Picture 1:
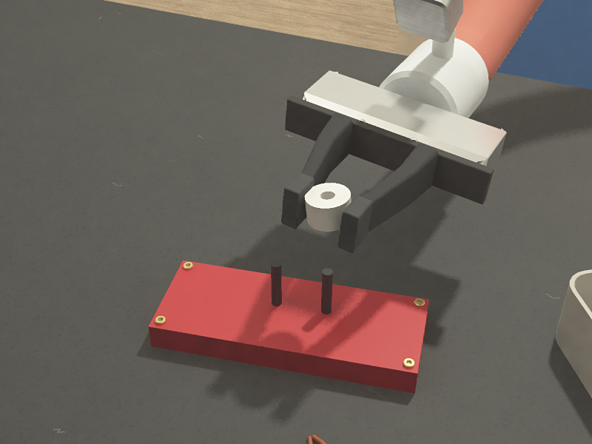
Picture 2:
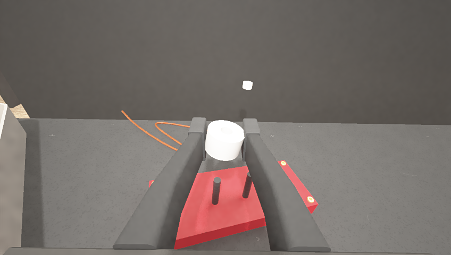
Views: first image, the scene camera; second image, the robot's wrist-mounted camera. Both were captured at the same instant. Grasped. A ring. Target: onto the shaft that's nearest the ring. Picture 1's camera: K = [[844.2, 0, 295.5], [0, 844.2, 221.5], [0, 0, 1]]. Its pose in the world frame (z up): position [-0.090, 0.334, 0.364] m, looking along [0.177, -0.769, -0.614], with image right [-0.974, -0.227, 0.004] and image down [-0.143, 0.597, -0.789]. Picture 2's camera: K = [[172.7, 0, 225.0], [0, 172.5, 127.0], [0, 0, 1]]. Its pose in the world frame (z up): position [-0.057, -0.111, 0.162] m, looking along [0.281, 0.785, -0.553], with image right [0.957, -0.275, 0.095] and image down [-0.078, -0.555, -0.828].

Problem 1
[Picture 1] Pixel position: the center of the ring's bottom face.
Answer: [329, 218]
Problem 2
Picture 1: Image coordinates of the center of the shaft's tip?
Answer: [327, 271]
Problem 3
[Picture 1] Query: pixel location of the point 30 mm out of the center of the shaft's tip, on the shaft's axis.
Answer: [329, 230]
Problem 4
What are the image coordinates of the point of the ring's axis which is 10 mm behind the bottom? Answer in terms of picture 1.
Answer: [328, 203]
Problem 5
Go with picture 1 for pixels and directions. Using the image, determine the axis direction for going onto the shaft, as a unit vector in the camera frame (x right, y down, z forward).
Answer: [0.00, 0.79, 0.61]
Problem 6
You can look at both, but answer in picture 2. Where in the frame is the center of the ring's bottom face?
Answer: [222, 148]
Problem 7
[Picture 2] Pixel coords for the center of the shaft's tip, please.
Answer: [217, 179]
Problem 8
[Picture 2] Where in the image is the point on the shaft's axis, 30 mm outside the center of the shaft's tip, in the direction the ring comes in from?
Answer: [220, 152]
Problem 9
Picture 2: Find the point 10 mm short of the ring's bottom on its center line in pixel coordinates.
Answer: [225, 136]
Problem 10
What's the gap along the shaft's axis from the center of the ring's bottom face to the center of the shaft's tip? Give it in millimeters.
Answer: 36.2 mm
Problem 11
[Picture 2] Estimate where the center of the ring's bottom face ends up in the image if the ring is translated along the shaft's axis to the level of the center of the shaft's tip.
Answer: [218, 182]
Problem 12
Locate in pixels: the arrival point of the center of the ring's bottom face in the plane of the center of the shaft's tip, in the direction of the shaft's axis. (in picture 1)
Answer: [327, 268]
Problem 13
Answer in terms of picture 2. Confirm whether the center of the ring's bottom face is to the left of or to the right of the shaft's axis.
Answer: Right
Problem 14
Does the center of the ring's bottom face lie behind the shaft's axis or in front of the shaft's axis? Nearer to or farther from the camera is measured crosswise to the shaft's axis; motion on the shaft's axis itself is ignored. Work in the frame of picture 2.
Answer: In front
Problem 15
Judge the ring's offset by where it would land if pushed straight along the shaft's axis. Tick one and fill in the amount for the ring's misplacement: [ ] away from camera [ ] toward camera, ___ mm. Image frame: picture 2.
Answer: Toward camera, 2.1 mm
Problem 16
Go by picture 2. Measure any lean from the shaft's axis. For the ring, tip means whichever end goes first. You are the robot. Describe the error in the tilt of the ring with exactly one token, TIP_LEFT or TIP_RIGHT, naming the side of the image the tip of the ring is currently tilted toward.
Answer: TIP_LEFT
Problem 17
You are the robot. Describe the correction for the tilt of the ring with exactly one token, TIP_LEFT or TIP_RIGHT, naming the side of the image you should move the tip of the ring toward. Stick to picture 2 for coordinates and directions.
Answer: TIP_RIGHT
